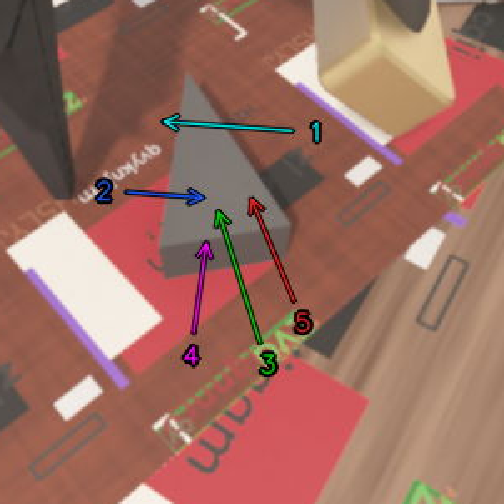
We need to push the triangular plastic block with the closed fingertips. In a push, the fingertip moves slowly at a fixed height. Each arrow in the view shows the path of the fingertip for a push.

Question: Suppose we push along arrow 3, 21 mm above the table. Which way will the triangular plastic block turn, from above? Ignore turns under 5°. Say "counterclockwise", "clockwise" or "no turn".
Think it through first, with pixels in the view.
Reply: The push goes from (260, 343) to (218, 211).
In the view, it goes mostly up.
The center of mass is at (211, 193). Projected to the push's height, it's at (211, 183).
The push's line passes through the center of mass.
Pushing up, through the center of mass, slides it with almost no turn.
Answer: no turn
